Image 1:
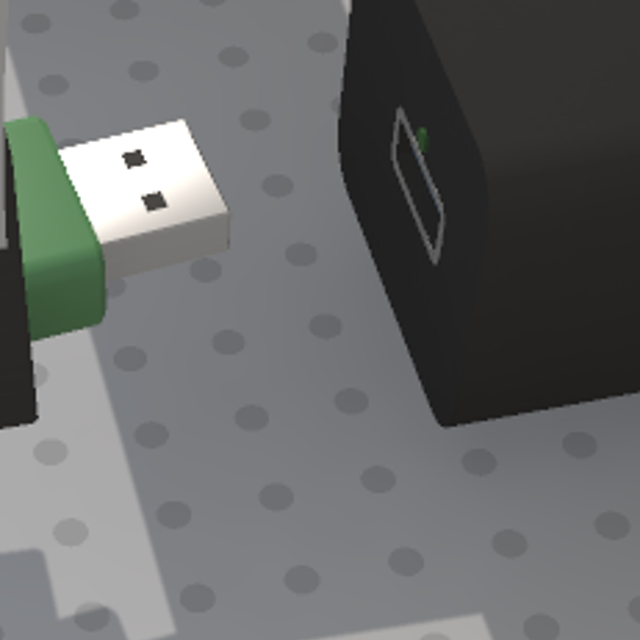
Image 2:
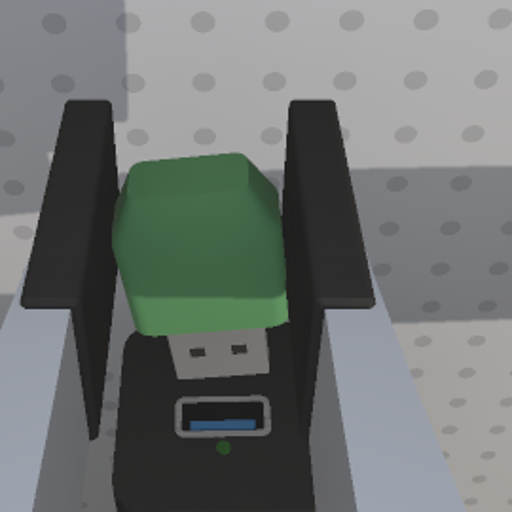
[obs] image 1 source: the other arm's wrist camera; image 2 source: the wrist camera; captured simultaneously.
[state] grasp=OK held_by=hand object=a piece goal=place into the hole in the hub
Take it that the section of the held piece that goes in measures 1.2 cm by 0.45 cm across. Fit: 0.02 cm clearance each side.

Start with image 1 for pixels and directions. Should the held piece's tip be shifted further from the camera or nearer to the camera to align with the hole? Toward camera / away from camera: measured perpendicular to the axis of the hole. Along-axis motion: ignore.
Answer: Further
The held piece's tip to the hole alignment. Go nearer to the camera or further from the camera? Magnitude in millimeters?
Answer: 2.8 mm further
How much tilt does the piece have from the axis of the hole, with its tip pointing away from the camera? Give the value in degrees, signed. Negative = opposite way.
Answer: +4
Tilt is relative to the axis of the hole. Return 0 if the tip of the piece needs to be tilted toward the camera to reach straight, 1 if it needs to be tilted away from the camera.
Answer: 0
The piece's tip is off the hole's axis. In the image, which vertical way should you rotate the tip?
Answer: Down
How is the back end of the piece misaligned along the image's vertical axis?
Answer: Tilted down
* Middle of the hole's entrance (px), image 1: (417, 185)
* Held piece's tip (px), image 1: (207, 184)
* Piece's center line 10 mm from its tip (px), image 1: (95, 212)
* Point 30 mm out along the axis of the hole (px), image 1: (83, 243)
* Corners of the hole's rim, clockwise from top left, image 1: (400, 115), (441, 214), (434, 255), (395, 157)
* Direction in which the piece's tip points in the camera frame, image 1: [0.95, -0.27, 0.13]
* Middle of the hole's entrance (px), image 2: (222, 416)
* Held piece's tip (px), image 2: (223, 363)
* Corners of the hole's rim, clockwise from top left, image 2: (181, 402), (263, 401), (264, 430), (181, 431)
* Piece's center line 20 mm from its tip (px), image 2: (204, 261)
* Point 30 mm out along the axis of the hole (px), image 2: (219, 283)
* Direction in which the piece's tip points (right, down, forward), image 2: [0.12, 0.77, 0.63]
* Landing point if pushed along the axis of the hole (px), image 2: (225, 441)
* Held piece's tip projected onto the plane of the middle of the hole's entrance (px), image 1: (422, 146)
